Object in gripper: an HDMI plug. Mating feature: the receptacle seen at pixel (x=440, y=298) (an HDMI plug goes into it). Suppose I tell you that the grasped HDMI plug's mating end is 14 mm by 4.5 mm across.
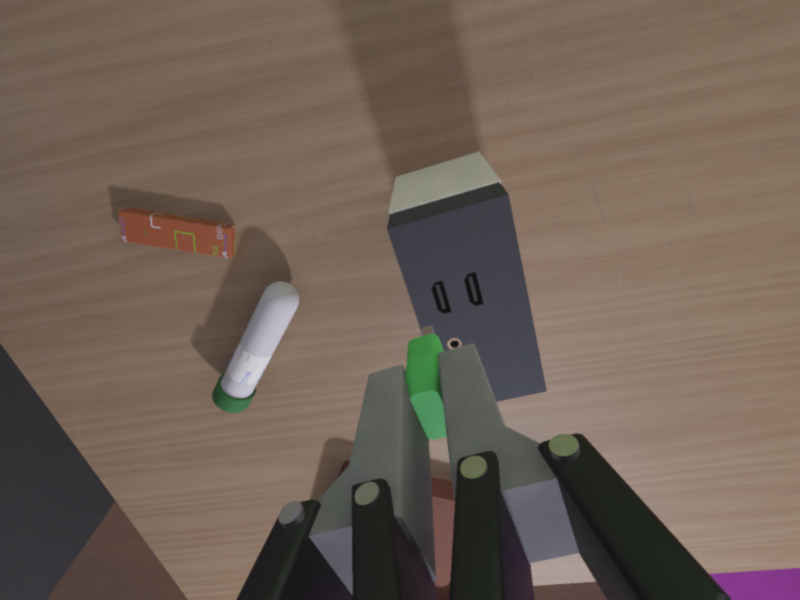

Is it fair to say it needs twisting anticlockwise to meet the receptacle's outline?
No

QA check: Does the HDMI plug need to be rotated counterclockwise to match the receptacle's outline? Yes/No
No

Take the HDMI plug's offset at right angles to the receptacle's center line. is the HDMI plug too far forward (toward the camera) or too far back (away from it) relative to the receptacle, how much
too far forward, 6 mm

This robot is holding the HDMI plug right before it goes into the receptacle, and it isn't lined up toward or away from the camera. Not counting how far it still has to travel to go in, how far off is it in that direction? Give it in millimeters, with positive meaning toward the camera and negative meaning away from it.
+6 mm

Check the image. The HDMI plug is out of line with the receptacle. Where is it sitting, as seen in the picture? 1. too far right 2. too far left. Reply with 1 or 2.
2

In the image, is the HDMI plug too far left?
Yes

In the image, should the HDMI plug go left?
No
